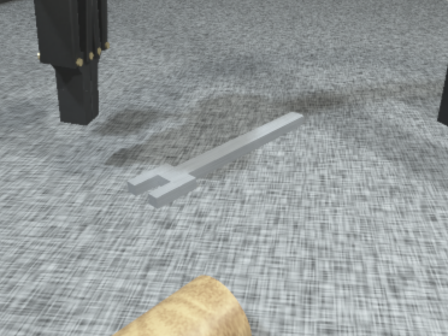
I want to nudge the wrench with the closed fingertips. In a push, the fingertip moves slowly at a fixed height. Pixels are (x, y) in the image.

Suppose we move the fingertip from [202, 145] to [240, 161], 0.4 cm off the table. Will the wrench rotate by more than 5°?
Yes
